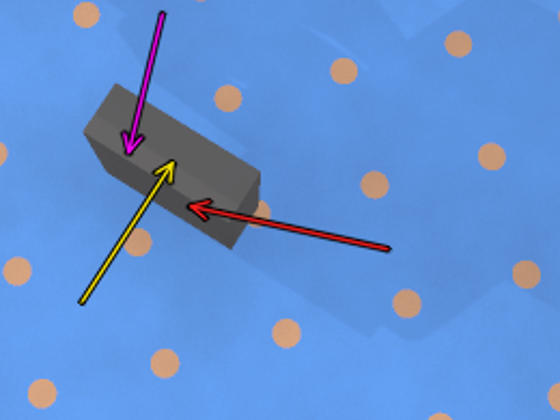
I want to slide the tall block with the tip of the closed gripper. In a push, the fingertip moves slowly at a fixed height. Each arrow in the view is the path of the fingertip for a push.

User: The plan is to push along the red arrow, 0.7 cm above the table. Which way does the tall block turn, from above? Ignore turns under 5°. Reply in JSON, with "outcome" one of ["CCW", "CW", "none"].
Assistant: {"outcome": "CW"}
